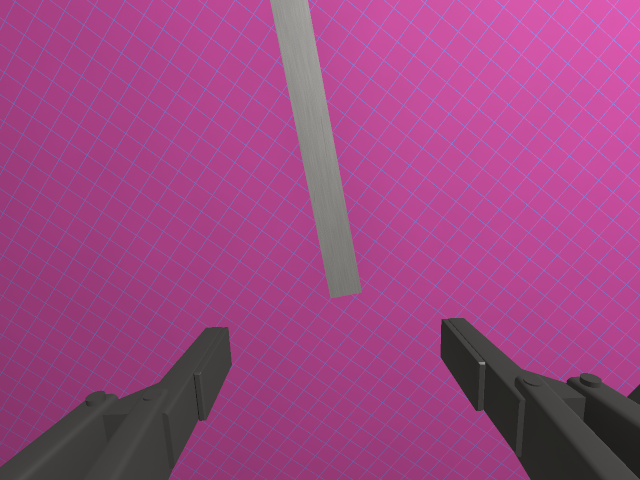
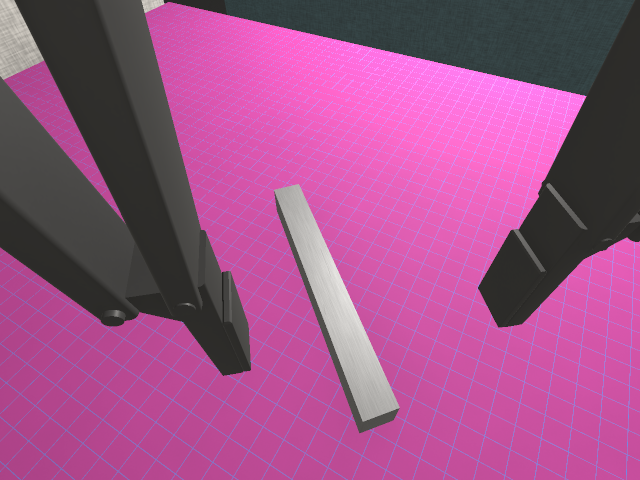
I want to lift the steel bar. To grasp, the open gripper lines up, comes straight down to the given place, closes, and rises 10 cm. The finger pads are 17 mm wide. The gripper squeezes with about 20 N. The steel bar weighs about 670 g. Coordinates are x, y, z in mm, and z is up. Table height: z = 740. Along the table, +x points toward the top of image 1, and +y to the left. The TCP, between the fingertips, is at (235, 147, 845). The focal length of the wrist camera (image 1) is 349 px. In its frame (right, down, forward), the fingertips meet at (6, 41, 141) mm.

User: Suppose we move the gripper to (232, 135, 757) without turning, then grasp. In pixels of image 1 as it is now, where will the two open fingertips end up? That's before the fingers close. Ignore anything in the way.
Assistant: (282, 286) and (412, 281)

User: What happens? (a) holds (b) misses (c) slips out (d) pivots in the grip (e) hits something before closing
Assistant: d

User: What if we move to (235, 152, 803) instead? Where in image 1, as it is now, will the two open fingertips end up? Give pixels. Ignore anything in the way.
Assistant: (240, 307) and (402, 301)

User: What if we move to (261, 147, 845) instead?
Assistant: (227, 285) and (444, 277)
